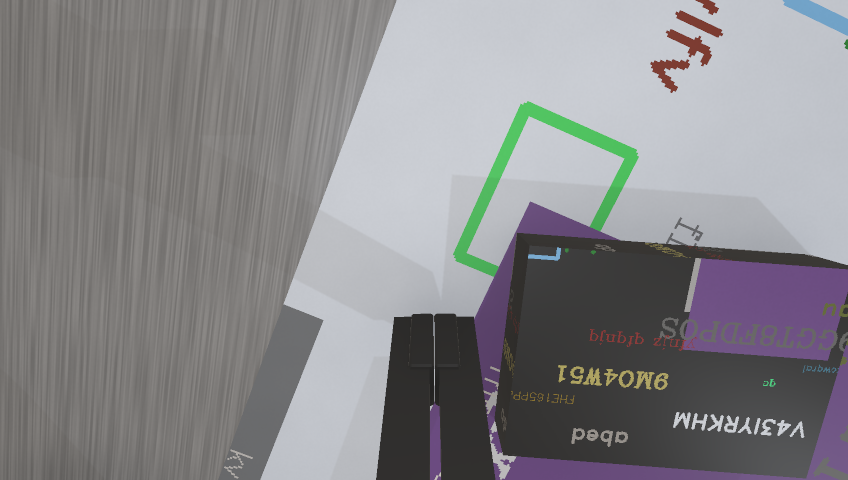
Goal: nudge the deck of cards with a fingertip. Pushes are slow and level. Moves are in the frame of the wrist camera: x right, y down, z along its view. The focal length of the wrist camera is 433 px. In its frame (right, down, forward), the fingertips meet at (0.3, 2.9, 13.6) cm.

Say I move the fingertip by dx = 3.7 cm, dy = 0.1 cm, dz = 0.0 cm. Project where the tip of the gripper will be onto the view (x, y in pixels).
(552, 337)

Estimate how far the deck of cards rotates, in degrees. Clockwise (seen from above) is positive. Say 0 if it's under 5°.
0

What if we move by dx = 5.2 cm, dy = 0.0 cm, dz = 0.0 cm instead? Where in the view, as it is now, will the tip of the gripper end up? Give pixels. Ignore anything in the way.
(599, 332)
